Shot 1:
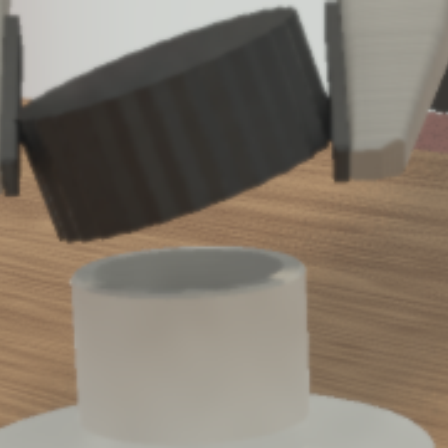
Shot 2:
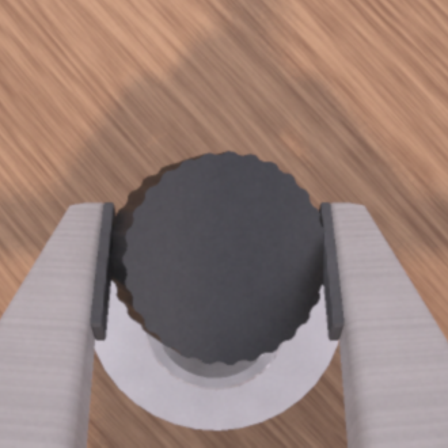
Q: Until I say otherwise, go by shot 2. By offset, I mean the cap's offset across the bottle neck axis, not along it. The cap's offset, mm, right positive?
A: -1.8 mm
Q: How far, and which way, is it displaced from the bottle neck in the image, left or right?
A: 1.8 mm left
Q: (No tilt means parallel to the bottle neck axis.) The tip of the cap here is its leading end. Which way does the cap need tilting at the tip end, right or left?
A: Right
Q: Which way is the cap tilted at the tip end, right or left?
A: Left
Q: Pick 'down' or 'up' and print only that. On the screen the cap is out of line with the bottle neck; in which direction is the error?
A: up
